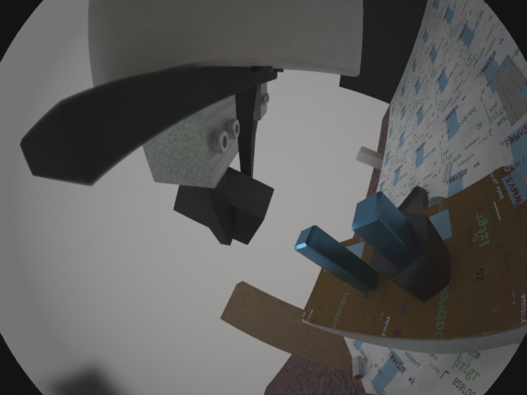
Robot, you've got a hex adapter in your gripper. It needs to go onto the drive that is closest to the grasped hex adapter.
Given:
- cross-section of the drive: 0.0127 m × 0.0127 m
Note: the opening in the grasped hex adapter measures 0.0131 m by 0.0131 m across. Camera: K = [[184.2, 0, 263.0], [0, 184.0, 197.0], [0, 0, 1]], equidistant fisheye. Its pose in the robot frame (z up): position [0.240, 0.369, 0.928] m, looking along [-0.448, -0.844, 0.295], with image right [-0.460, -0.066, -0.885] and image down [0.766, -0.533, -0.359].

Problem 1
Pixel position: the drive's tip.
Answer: [303, 236]
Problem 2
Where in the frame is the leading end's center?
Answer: [258, 215]
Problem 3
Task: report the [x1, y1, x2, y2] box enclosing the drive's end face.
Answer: [293, 225, 312, 246]
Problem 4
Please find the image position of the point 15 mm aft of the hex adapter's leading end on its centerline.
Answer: [229, 201]
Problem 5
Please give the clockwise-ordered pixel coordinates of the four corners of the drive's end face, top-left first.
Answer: [301, 230], [312, 225], [305, 242], [293, 246]
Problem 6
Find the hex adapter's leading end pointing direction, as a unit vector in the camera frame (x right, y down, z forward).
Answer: [0.89, 0.43, 0.16]
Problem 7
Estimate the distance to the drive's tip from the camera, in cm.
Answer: 9.5 cm
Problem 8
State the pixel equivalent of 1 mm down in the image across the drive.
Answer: 2.0
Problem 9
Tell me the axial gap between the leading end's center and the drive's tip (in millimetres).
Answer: 25 mm
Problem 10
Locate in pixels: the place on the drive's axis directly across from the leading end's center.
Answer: [263, 208]
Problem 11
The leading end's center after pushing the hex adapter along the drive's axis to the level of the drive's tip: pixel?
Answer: [299, 243]
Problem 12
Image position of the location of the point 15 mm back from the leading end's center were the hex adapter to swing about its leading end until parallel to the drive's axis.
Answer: [232, 196]
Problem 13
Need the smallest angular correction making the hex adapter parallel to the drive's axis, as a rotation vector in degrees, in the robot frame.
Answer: [0, -10, 5]
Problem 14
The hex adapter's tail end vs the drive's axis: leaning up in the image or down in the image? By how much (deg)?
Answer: down, 10 degrees
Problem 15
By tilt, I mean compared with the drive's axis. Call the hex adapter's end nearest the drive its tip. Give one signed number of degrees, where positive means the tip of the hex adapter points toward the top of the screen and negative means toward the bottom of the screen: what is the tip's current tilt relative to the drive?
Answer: 10
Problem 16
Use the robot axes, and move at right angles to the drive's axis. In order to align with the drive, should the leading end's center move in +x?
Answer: no
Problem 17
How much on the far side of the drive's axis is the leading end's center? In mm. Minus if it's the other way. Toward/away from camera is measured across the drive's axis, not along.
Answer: -1
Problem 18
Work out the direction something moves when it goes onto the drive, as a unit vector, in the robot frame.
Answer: [0.04, -0.43, -0.90]
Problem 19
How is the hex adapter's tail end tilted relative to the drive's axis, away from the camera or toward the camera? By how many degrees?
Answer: toward, 4 degrees
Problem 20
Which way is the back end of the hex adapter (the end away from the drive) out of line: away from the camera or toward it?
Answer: Toward it
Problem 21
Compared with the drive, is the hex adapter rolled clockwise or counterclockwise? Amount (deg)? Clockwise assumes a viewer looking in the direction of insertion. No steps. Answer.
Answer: counterclockwise, 1 degree
